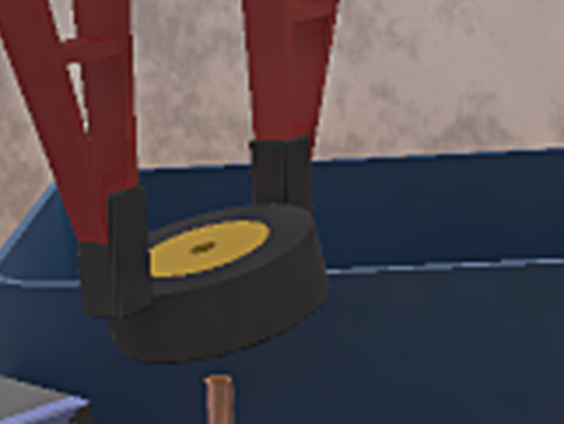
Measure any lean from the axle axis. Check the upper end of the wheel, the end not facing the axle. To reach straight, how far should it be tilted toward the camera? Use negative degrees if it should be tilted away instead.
-5.2°

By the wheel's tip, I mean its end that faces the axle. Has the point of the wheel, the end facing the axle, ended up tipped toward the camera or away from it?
Away from it

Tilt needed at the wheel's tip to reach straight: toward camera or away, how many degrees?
Toward, 5.2°

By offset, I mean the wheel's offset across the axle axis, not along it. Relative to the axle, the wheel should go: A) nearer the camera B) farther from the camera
A

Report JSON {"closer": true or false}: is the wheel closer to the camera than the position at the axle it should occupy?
{"closer": false}

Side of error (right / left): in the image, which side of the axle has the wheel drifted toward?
Right

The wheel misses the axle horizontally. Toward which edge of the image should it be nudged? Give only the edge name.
left

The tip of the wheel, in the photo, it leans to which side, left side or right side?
right

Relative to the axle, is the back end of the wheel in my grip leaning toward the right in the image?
No

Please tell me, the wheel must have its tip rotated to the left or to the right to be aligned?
To the left.
